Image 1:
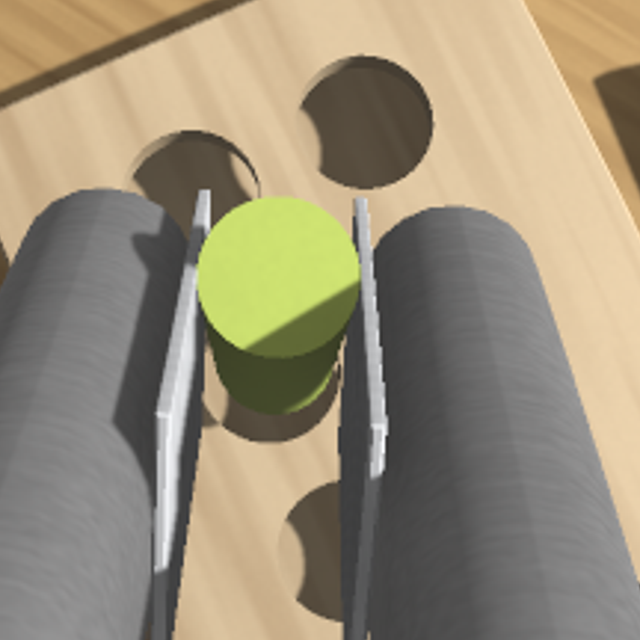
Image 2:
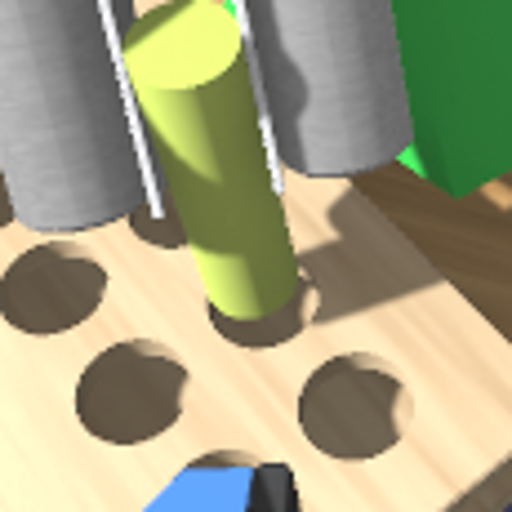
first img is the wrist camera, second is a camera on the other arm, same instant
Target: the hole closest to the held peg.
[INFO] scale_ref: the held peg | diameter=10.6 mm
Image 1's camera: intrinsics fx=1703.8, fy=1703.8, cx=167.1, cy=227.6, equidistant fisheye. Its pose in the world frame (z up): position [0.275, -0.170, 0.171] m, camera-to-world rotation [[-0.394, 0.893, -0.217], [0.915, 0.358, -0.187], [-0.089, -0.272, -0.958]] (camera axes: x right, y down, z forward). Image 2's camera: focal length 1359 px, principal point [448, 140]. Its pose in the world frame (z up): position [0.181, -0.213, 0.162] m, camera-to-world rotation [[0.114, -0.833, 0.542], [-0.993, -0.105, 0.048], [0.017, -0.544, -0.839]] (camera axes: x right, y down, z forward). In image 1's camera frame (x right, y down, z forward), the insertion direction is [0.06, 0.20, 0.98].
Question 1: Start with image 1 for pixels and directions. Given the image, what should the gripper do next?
It's lined up and straight, so slide it straight in.

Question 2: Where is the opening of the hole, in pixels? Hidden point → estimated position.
[269, 372]

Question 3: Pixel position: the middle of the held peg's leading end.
[274, 354]

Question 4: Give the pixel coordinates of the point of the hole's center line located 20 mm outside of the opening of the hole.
[270, 344]

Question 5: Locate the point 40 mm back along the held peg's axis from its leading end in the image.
[278, 278]

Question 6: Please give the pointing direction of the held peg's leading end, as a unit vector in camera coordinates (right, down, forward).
[0.06, 0.20, 0.98]

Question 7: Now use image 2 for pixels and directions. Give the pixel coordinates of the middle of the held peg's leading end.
[252, 277]

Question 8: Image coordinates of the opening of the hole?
[262, 298]

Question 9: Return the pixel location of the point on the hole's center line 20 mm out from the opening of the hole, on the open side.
[234, 203]

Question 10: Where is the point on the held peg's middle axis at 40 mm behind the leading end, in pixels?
[183, 47]

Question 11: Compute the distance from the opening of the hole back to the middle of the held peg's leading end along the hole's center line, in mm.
6.3 mm

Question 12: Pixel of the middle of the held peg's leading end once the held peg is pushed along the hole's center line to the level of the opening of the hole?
[260, 305]

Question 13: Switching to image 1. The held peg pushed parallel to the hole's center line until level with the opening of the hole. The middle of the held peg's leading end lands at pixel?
[273, 363]
